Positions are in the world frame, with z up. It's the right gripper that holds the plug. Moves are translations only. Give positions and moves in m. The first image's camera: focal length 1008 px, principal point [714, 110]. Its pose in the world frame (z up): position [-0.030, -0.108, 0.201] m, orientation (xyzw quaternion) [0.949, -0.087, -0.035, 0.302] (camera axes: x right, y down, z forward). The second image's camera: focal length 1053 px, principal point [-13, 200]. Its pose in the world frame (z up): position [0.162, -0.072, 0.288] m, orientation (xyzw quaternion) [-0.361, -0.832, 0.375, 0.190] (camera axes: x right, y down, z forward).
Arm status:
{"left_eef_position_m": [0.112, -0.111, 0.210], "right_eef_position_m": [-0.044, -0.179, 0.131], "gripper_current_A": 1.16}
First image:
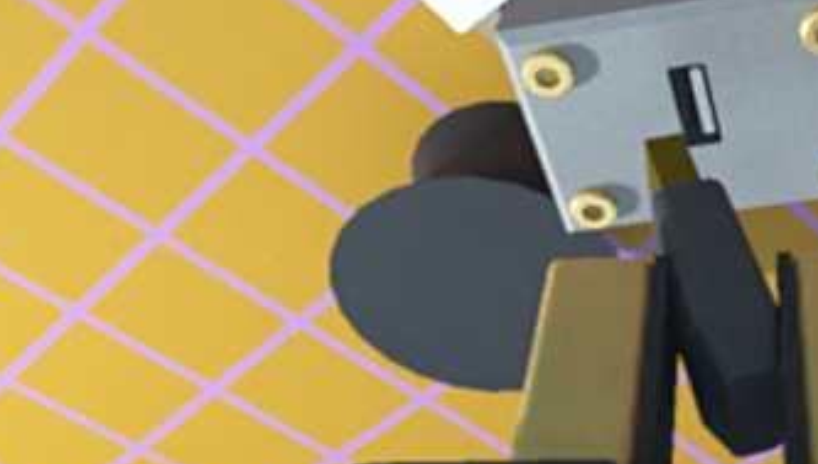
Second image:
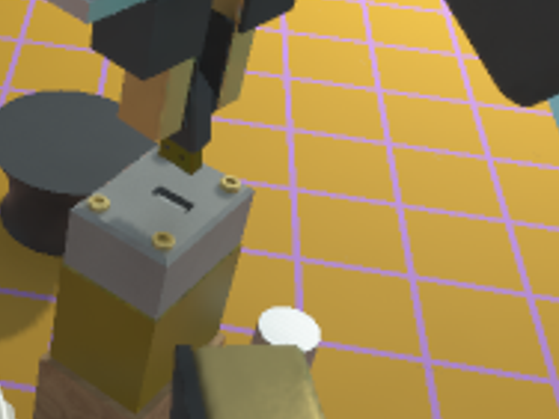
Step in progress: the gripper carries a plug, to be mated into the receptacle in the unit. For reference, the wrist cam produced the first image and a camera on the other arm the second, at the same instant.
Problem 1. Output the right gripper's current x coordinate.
-0.044
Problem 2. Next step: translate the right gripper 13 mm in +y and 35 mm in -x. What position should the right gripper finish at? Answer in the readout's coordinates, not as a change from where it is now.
[-0.079, -0.166, 0.131]
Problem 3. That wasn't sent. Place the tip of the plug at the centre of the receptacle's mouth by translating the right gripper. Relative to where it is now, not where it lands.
[0.003, 0.002, -0.011]
